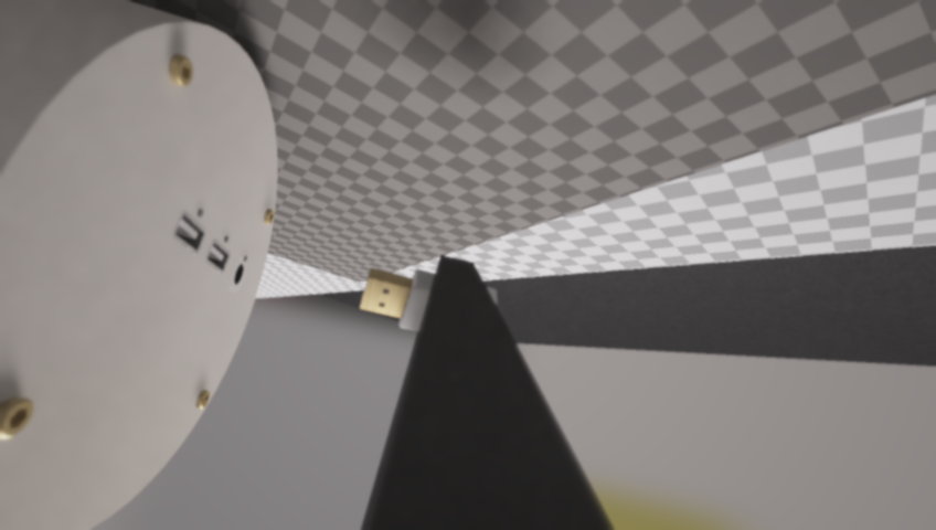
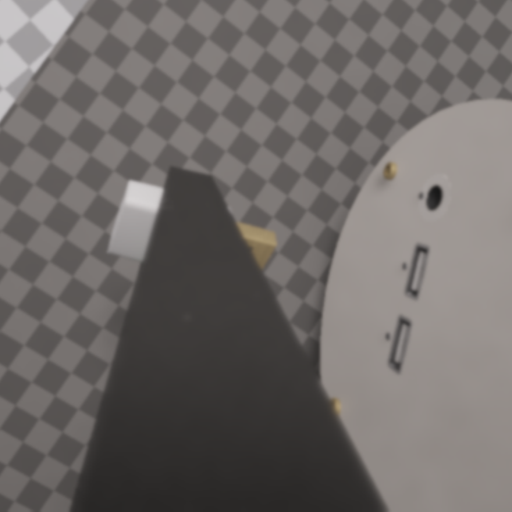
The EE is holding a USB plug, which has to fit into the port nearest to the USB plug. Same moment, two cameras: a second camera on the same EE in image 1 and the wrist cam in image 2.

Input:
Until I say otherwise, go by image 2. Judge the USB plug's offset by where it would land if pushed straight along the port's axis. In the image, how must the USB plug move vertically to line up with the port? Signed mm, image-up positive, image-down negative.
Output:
+3.5 mm
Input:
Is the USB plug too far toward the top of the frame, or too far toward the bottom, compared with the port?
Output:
Too far toward the bottom
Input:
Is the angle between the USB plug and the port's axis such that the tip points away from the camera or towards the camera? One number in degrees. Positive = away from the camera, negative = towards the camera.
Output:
0
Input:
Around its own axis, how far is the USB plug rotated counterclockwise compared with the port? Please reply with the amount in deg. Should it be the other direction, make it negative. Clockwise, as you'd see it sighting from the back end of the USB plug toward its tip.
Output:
-35
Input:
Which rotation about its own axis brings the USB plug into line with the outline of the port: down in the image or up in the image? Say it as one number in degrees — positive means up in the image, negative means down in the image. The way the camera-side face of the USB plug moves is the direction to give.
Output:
35
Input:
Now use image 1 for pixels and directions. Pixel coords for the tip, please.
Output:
(364, 287)
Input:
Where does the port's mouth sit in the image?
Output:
(218, 256)
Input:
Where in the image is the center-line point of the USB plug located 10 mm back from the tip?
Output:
(400, 296)
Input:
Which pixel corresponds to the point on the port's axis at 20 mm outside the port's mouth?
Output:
(294, 274)
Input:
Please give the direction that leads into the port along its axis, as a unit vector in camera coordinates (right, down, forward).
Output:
[-0.96, -0.24, -0.16]
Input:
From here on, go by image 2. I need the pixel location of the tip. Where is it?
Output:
(266, 255)
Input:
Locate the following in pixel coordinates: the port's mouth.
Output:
(417, 271)
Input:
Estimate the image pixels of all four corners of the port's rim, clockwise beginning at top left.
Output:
(417, 245), (428, 249), (416, 297), (405, 292)
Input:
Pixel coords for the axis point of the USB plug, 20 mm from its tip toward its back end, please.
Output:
(186, 234)
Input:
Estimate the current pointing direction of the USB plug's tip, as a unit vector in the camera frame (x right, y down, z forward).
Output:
[0.94, 0.27, 0.19]
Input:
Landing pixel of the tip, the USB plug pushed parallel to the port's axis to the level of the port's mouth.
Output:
(413, 284)
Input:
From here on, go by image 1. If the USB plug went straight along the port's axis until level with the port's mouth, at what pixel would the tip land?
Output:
(214, 253)
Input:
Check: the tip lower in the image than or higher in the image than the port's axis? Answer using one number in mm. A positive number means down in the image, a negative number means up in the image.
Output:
-0.6
